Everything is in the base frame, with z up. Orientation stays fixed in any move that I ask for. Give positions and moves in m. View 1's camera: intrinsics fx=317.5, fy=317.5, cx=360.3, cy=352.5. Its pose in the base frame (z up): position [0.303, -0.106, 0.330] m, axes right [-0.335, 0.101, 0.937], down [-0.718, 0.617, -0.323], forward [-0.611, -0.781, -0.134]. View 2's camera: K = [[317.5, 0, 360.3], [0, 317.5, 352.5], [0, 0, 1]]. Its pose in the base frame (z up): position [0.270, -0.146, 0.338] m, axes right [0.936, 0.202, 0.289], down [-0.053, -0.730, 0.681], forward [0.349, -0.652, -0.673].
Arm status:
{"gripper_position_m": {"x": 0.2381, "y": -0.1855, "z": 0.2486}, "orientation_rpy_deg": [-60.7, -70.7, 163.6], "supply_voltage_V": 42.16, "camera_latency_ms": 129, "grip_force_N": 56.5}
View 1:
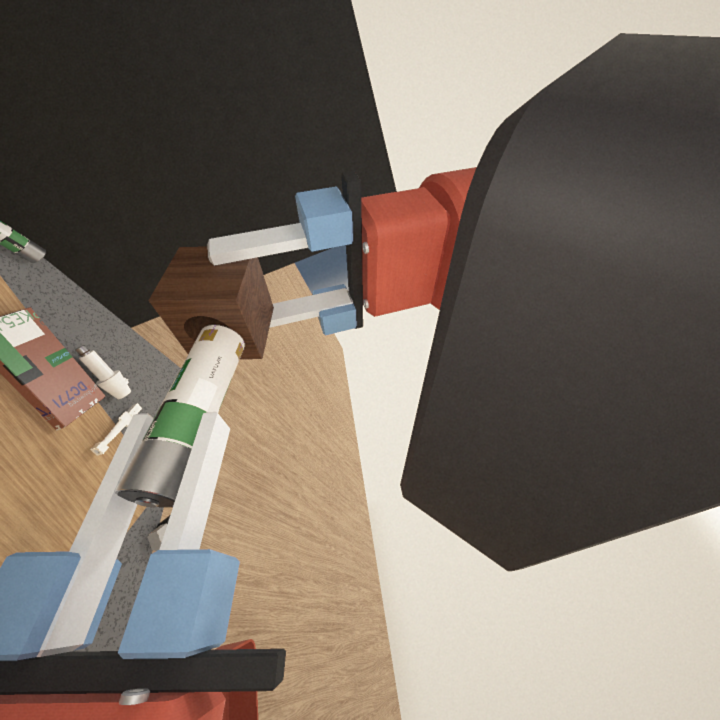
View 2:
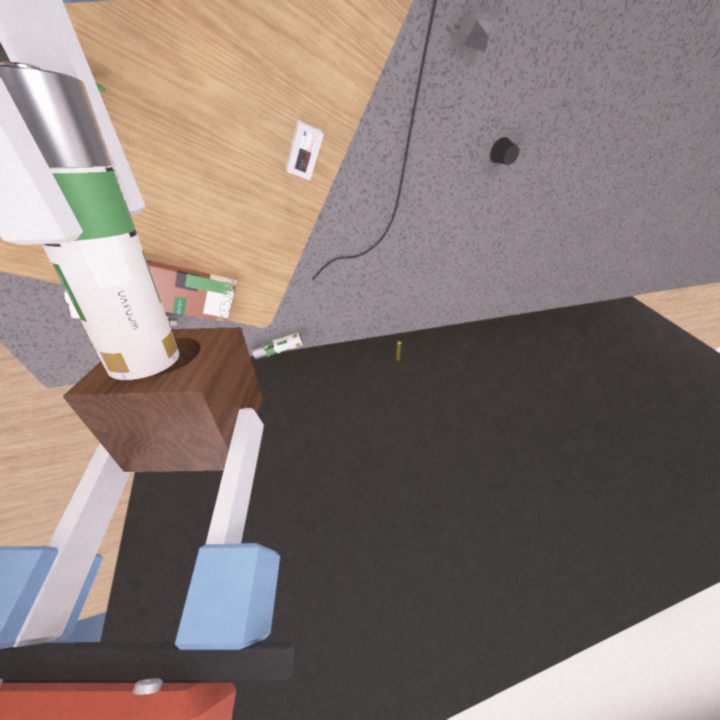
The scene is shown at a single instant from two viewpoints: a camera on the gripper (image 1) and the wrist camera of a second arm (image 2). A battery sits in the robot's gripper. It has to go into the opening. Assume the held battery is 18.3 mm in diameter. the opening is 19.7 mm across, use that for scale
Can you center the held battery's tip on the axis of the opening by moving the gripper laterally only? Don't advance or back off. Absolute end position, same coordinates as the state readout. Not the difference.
{"x": 0.2429, "y": -0.1851, "z": 0.2451}
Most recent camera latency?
129 ms
